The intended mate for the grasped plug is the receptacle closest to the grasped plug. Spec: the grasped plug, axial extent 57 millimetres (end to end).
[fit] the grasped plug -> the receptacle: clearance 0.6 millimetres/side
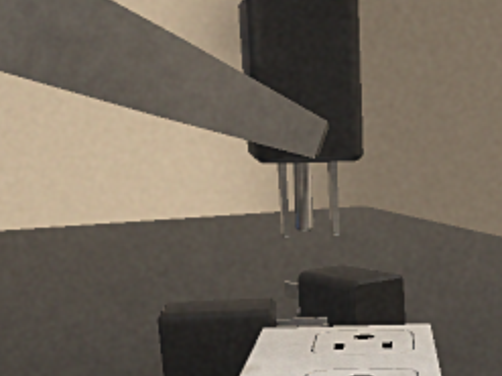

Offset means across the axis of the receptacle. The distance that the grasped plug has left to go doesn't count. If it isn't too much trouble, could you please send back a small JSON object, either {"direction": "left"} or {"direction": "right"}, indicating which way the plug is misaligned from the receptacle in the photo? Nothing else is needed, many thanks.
{"direction": "left"}

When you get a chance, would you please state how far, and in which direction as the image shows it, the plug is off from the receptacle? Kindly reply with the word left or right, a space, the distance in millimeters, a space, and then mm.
left 13.3 mm

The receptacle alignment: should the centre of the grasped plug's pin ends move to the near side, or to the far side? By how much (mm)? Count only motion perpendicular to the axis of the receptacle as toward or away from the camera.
Unclear from this view: somewhere between 8.0 mm to the near side and 2.0 mm to the far side. A closer look or another angle would help.

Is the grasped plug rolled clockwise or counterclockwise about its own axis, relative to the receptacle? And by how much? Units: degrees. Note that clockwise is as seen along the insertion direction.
Counterclockwise, 11.1 degrees
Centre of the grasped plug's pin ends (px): (307, 232)
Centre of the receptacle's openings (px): (363, 341)
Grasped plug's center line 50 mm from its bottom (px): (297, 24)
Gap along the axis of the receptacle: 28.3 mm
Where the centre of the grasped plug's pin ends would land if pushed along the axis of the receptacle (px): (313, 339)
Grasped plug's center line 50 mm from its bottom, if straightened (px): (296, 24)
